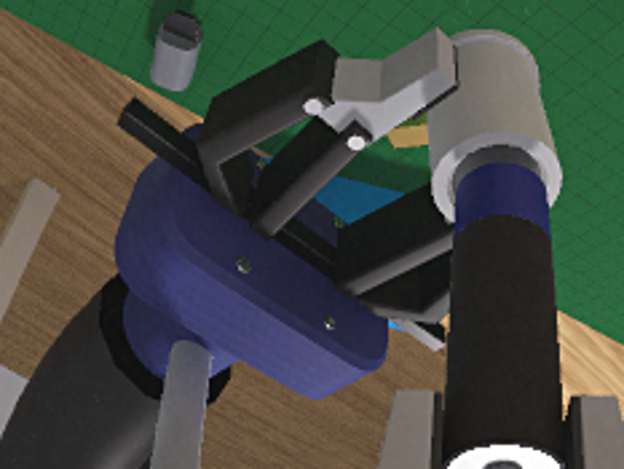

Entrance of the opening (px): (497, 184)
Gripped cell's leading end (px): (501, 197)
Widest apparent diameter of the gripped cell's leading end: 92 px
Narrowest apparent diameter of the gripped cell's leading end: 70 px
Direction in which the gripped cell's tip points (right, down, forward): [0.04, -0.69, 0.72]
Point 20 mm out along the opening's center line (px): (507, 243)
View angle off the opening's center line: 40°
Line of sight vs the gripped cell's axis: 41°
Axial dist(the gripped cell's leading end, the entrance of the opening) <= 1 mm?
No
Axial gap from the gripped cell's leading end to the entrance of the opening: 7.2 mm
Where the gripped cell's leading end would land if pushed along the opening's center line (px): (497, 177)
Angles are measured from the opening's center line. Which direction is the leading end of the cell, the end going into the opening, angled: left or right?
right
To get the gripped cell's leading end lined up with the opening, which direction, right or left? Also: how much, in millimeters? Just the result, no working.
Left, 0.4 mm
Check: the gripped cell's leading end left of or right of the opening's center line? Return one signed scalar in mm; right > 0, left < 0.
0.4
